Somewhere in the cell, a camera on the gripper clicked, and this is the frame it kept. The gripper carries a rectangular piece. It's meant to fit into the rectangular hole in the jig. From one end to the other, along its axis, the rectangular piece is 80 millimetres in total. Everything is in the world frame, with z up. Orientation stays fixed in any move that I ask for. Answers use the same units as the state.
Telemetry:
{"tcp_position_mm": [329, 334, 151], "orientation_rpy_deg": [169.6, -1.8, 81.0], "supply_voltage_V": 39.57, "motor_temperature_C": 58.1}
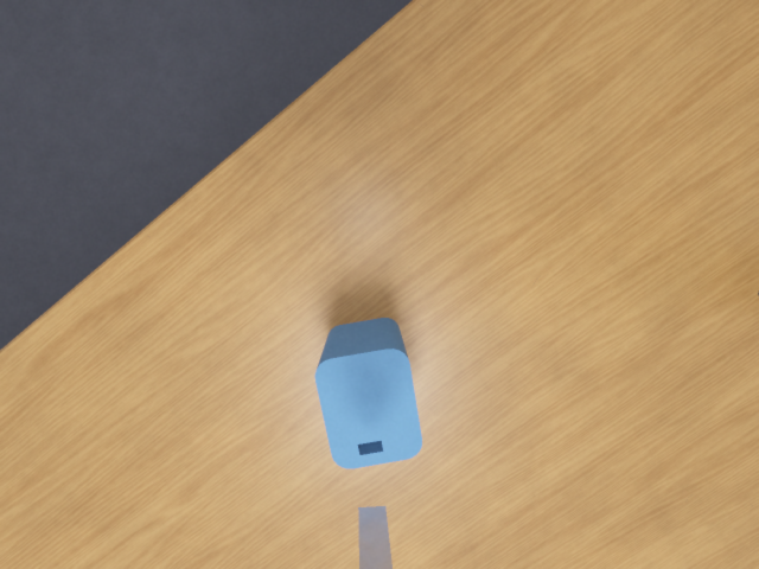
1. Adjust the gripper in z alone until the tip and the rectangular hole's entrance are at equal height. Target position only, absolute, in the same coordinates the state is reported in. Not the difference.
[329, 334, 109]
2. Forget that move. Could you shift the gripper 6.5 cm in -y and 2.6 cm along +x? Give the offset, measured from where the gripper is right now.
[26, -65, 0]
